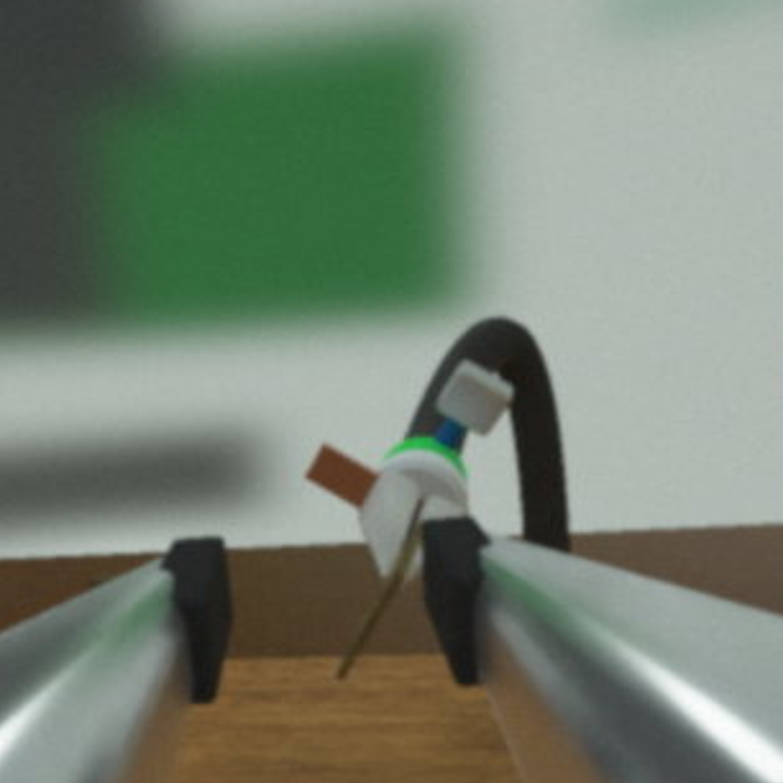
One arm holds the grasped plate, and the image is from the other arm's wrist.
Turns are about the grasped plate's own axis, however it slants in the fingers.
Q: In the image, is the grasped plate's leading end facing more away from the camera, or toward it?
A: Toward

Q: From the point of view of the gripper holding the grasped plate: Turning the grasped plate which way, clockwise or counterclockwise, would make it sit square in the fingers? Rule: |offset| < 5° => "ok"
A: ok
